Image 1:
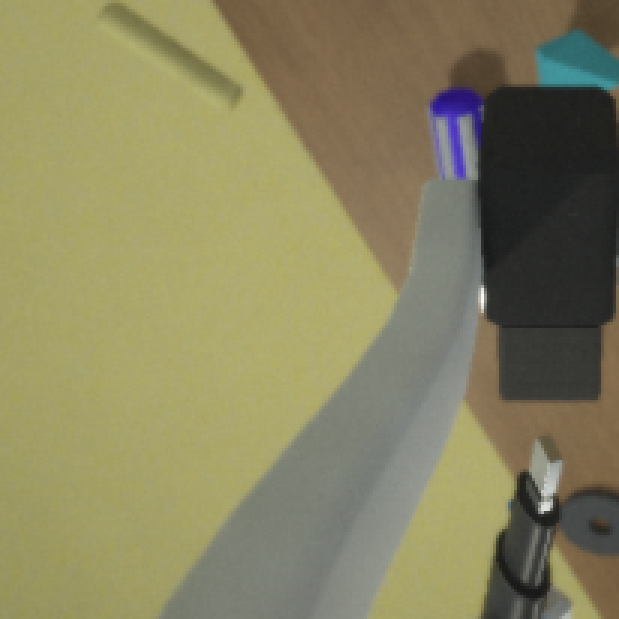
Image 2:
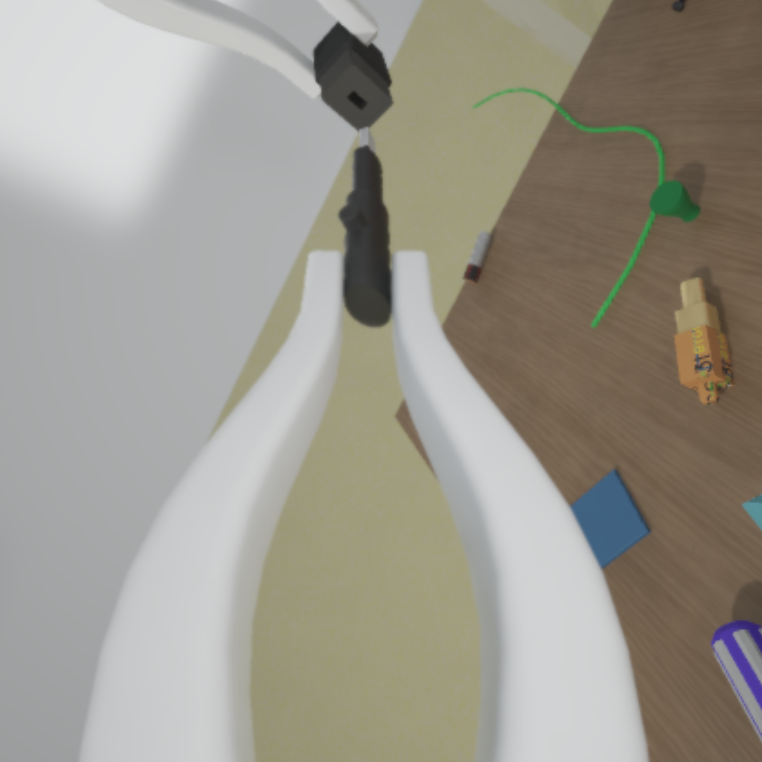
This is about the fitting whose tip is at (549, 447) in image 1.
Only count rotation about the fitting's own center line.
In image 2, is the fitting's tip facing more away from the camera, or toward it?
Away
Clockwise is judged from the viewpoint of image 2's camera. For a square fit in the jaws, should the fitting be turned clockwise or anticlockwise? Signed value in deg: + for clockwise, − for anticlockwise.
22
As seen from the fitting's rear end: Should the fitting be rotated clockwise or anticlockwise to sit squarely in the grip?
Clockwise
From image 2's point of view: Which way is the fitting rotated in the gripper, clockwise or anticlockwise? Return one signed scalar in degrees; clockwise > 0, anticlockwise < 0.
-22
